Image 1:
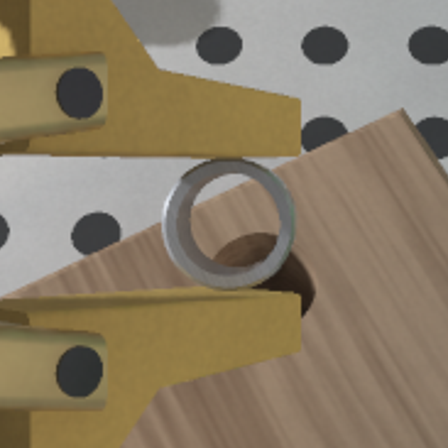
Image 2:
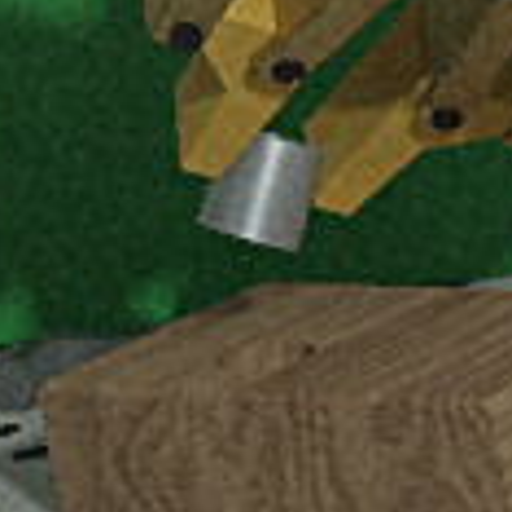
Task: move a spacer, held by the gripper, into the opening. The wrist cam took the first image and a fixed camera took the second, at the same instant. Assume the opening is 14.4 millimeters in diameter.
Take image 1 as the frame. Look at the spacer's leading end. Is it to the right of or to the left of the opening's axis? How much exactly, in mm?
left, 2.1 mm
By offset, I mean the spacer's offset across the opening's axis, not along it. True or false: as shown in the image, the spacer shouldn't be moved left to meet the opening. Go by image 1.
True
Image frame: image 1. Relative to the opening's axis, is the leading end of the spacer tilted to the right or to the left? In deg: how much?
right, 3°
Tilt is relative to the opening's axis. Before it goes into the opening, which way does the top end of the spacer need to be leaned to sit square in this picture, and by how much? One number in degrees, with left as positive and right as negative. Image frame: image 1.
-3°
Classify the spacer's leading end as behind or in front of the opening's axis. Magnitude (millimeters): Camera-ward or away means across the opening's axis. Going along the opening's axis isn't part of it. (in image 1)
behind, 0.3 mm
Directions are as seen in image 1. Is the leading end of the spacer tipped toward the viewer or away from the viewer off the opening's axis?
away
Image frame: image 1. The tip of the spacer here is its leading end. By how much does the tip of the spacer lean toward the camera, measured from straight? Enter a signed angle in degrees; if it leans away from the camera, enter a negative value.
-28°
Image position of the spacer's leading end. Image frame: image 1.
[236, 220]
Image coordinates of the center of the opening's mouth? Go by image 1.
[260, 282]
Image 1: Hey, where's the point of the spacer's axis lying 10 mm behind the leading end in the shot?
[231, 223]
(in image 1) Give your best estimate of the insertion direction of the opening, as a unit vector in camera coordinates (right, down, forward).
[0.06, 0.47, 0.88]
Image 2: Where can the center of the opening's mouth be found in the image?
[264, 357]
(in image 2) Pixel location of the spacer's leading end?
[247, 237]
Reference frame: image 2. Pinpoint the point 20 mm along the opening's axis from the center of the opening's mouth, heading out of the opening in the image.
[238, 220]
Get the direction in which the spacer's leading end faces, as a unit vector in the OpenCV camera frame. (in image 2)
[-0.29, 0.96, 0.04]
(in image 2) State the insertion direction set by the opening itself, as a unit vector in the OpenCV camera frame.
[0.10, 0.94, 0.33]
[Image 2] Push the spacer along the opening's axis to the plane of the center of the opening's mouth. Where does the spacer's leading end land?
[270, 359]
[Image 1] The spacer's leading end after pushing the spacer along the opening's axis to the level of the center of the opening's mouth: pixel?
[244, 282]
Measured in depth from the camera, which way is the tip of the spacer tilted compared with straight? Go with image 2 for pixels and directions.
Toward the camera
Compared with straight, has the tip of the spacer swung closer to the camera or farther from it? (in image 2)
closer
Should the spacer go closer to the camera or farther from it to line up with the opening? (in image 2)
Farther
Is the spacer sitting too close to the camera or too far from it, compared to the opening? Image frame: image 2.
Too close
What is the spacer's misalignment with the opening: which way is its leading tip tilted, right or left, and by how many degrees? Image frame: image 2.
Left, 26 degrees
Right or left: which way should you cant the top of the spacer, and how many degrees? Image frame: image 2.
Left, 26 degrees
